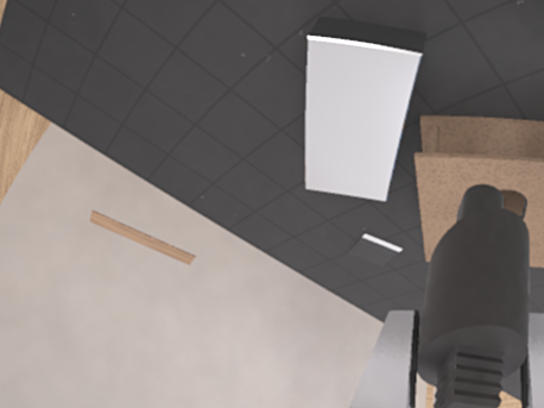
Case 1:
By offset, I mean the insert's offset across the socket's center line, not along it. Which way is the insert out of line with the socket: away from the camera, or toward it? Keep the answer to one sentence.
It is out of line toward the camera.
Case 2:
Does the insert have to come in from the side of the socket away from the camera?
No
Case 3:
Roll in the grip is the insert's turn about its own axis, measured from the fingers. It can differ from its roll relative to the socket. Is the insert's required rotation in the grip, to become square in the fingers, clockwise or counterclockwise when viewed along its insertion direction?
Counterclockwise
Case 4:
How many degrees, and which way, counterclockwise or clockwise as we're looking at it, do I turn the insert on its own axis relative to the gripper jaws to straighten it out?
13 degrees counterclockwise
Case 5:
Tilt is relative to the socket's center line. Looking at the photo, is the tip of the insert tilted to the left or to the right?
To the right.
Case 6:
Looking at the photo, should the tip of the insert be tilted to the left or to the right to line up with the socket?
To the left.
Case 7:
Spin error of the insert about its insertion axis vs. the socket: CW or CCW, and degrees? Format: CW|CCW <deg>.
CW 13
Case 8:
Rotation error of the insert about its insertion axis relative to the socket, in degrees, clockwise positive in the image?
+13
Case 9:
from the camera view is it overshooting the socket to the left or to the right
to the left
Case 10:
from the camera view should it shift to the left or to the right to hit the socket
to the right
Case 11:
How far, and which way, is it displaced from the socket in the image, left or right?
9.9 mm left
